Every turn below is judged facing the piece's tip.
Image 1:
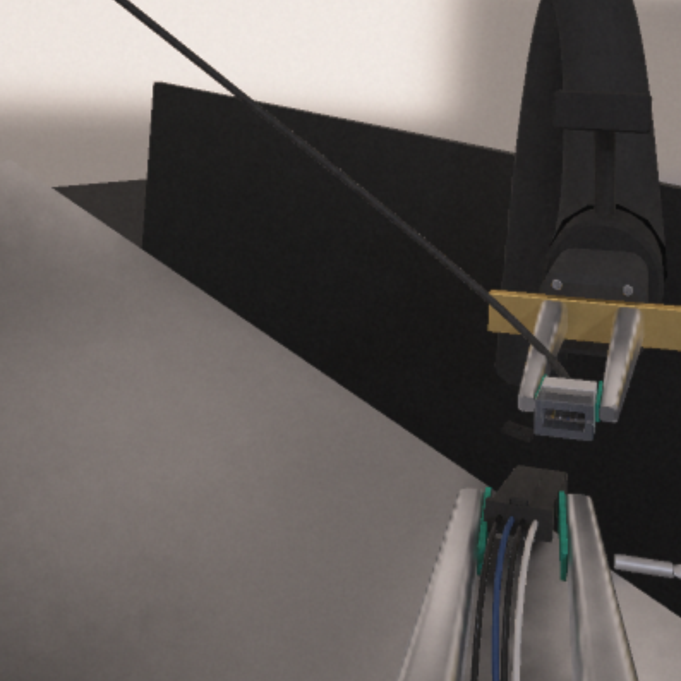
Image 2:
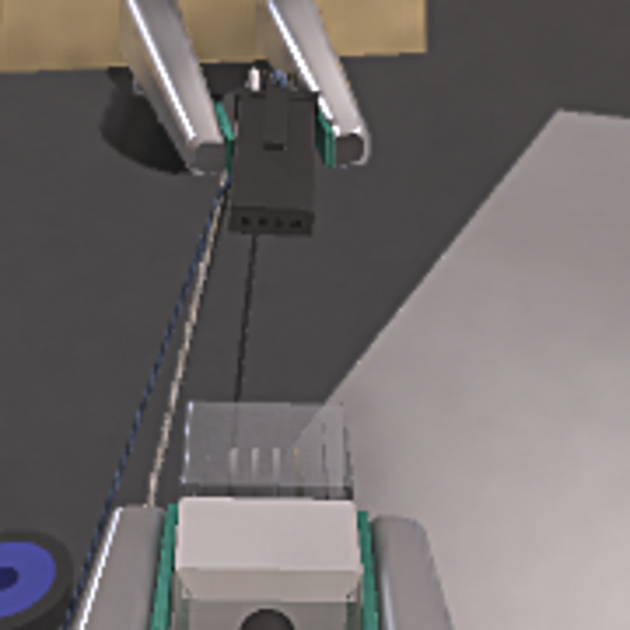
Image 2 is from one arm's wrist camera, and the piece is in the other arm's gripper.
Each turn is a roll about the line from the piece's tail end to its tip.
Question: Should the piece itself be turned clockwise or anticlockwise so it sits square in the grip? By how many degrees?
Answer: 2° clockwise
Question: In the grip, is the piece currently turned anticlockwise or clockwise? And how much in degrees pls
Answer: 2° anticlockwise
